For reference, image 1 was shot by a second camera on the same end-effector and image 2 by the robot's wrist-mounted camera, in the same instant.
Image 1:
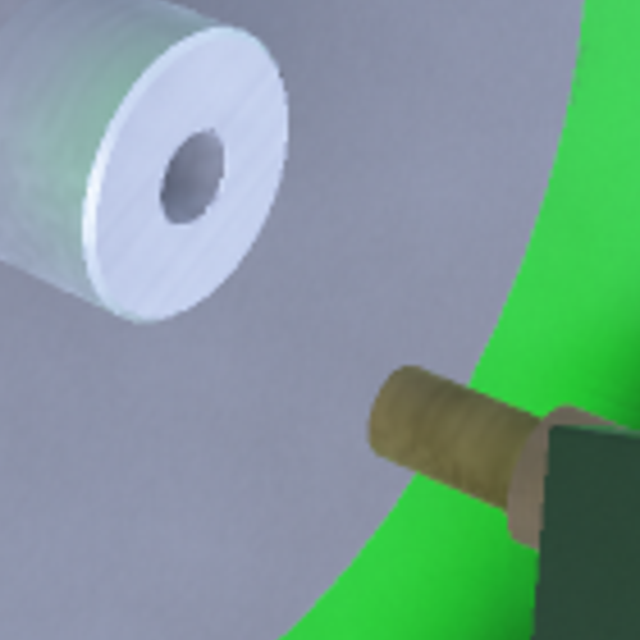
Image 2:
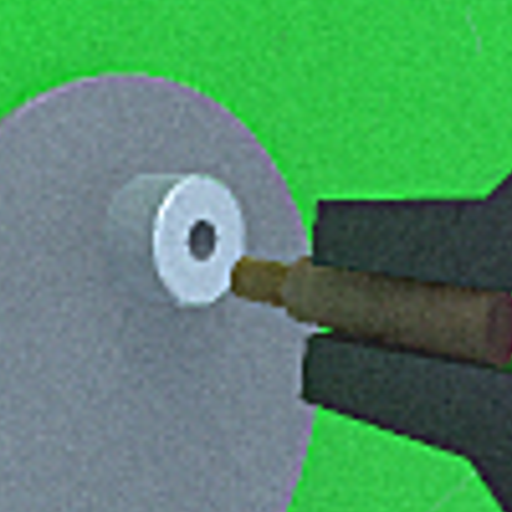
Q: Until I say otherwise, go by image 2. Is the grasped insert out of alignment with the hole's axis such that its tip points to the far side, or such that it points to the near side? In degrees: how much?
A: 1.4° to the near side
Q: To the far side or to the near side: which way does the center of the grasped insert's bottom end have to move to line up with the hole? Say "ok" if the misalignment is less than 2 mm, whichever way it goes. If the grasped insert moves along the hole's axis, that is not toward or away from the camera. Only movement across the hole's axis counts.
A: Far side
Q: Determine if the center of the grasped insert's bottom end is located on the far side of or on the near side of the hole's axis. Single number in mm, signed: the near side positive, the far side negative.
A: +6.5
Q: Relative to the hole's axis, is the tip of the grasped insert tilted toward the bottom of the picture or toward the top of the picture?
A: Up
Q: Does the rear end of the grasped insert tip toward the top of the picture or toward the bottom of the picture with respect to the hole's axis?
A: Down
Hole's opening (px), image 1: (194, 178)
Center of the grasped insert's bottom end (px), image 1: (394, 409)
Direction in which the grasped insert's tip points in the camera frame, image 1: [-0.78, -0.25, 0.58]
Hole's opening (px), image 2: (202, 240)
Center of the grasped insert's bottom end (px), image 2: (243, 277)
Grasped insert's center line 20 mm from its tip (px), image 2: (402, 308)
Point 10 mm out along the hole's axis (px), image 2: (267, 246)
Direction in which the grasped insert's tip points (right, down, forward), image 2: [-0.67, 0.01, 0.74]
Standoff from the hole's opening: 12.7 mm
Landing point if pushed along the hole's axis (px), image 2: (159, 267)
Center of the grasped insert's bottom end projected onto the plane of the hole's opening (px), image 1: (188, 313)
